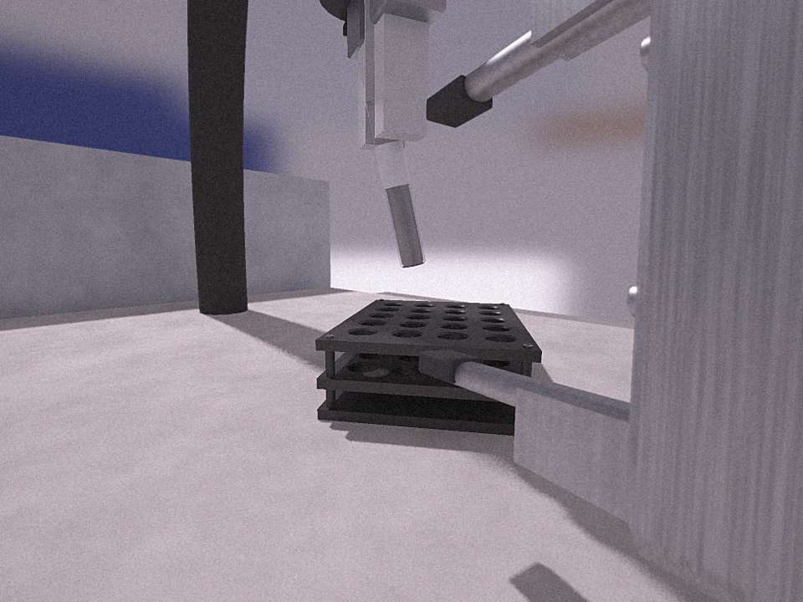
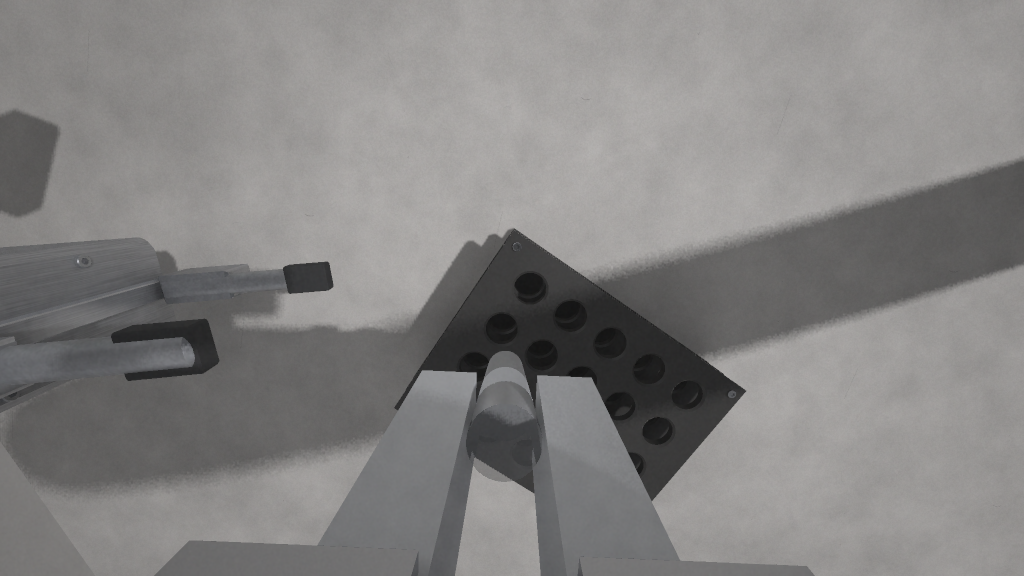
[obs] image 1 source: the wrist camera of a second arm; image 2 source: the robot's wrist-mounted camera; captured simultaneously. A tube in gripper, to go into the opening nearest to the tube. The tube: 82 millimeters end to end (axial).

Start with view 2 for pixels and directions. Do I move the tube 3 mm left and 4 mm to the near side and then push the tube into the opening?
No. Swing the tube's rear end 13 deg to the far side, pivoting on its tip. Then make that move, and push it straight in.
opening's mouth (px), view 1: (406, 333)
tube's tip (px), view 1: (413, 264)
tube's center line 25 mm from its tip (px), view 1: (403, 218)
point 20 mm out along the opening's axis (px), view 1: (407, 296)
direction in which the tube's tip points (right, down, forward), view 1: [0.21, 0.95, 0.23]
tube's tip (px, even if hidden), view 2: (505, 367)
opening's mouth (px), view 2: (501, 329)
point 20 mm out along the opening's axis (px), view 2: (500, 342)
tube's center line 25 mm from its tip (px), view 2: (505, 380)
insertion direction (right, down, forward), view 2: [0.00, -0.18, 0.98]
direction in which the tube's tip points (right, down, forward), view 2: [-0.02, 0.05, 1.00]
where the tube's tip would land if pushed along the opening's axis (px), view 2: (506, 338)
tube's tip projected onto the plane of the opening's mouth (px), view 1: (412, 331)

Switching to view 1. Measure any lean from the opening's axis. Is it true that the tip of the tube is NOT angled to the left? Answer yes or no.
yes

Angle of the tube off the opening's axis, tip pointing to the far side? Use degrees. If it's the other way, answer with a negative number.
5

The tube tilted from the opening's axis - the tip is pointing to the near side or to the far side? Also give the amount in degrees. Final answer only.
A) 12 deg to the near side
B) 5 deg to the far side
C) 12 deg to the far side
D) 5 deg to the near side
B
